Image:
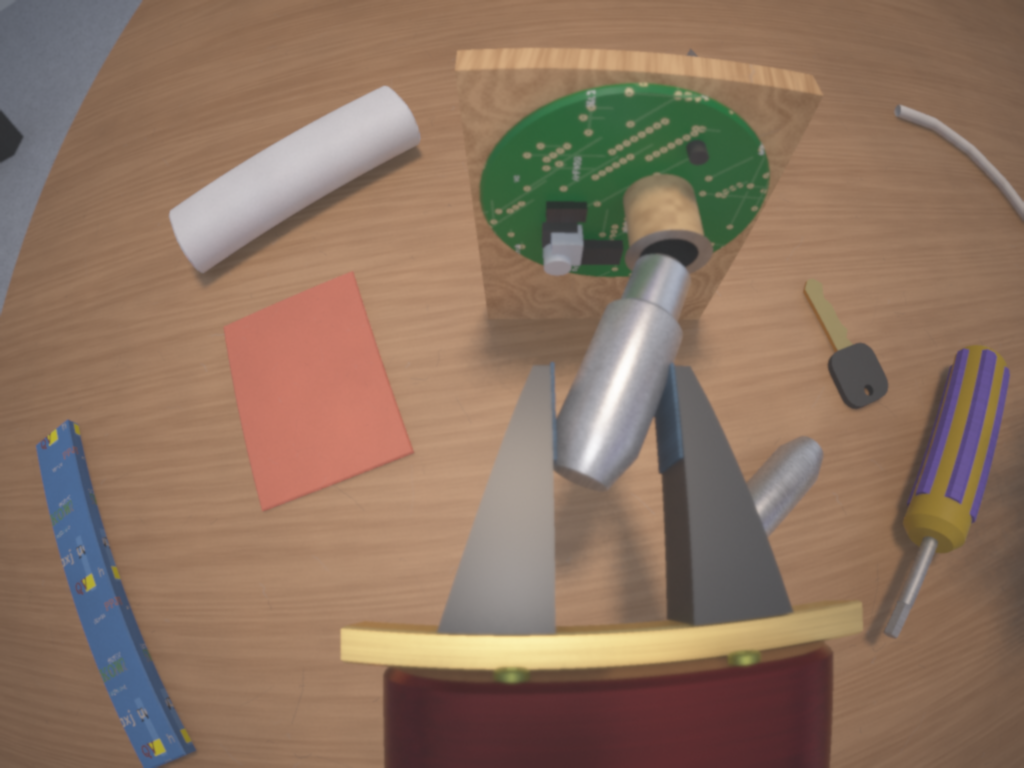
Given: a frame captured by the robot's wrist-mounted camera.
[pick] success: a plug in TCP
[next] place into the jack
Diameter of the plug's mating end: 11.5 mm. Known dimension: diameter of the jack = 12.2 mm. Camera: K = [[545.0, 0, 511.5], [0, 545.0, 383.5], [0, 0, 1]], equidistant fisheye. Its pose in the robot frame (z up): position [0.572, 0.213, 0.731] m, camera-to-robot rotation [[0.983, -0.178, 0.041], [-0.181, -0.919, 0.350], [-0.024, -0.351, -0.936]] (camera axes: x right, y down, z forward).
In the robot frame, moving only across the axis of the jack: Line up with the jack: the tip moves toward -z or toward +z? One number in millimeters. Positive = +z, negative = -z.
0.0

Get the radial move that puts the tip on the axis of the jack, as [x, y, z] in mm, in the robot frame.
[1.2, -0.2, 0.0]

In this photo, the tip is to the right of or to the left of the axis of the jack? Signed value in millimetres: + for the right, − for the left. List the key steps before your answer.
Tip at (665, 267), jack at (669, 255)
Gap along the axis ≈ 2.9 mm
Pushed straight in, it lands at (663, 255)
Its miss has a component of 5.7 px to the left
Scale that way ≈ 4.94 px/mm
Offset = 5.7 / 4.94 = 1.2 mm
So: -1.2

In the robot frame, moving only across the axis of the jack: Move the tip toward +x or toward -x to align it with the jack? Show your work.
Move to the right ≈ 1.1 mm, along [0.94, -0.17, 0.31]
Move away from the viewer ≈ 0.4 mm, along [0.30, -0.06, -0.95]
x: 1.1 × 0.94 + 0.4 × 0.3 = 1.2 mm
So: +x

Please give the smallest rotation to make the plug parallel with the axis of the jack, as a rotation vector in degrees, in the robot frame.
[1, 0, 25]

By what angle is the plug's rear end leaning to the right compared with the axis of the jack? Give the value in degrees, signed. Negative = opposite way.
-23
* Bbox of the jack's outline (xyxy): [639, 238, 698, 271]
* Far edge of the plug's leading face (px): (666, 280)
